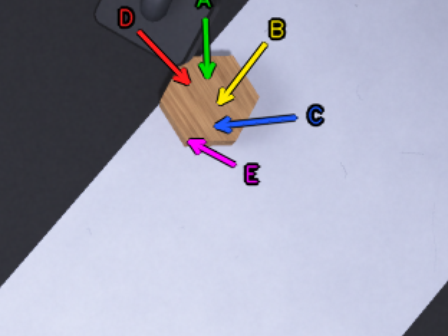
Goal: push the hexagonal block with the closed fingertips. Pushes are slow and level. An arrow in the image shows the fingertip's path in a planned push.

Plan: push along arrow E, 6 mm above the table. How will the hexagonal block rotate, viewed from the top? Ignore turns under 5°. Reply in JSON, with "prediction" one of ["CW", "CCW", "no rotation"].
{"prediction": "CW"}
